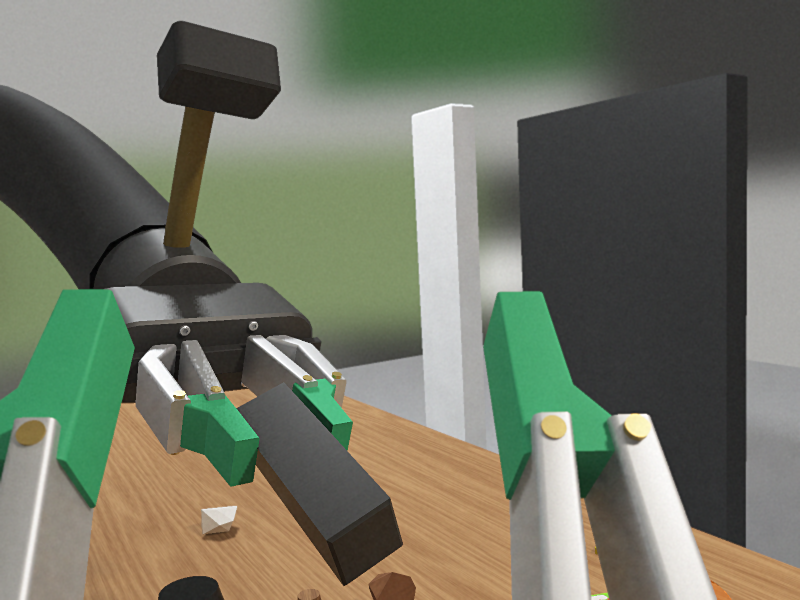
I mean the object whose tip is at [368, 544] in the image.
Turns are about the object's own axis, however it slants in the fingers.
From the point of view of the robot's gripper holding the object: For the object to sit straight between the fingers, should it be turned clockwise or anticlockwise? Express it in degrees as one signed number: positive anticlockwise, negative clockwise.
25.4
